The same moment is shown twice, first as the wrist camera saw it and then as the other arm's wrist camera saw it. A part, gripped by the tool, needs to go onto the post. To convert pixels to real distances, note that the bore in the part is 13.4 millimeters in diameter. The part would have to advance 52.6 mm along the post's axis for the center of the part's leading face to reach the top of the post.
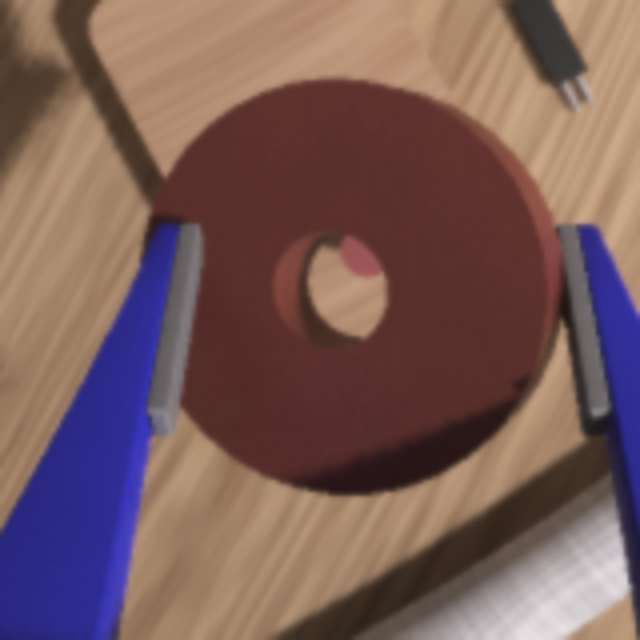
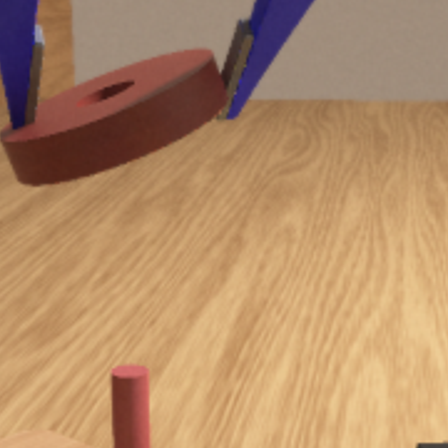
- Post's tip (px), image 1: (367, 251)
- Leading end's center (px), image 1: (361, 283)
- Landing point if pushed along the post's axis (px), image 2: (128, 371)

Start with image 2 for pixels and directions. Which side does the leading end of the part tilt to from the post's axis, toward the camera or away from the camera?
Away
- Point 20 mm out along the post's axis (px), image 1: (366, 261)

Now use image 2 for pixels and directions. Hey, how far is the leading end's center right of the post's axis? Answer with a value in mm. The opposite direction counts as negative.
-0.2
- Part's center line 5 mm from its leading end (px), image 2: (113, 115)
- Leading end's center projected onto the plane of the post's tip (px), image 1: (366, 251)
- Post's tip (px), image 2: (129, 370)

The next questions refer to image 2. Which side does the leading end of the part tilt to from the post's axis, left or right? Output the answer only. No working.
Right

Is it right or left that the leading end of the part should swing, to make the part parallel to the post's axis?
Left
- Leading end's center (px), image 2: (122, 137)
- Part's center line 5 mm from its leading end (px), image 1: (345, 286)
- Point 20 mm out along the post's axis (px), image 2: (127, 286)
